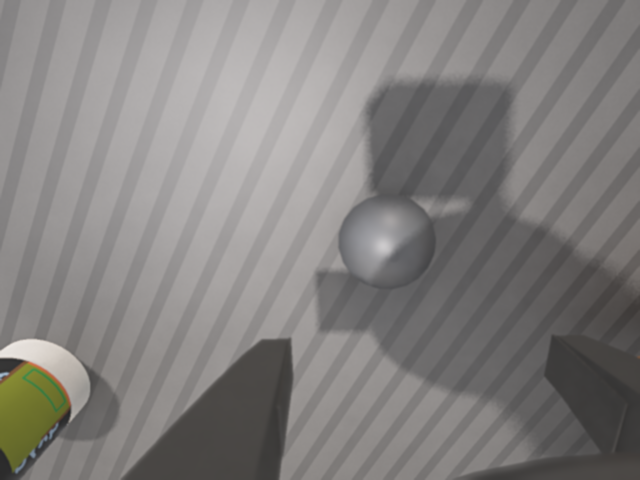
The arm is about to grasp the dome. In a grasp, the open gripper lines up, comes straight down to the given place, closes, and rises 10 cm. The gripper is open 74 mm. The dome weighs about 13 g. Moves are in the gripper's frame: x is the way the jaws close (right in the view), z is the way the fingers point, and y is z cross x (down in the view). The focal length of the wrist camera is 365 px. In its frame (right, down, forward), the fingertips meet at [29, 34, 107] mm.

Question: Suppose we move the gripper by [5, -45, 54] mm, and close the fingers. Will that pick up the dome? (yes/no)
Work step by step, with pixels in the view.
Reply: Open fingertips: [312, 177] and [500, 172]
Their height above the table: 13 mm
Way in: clear.
Between the pads: nothing. They close 7 mm to the side of it.
Answer: no
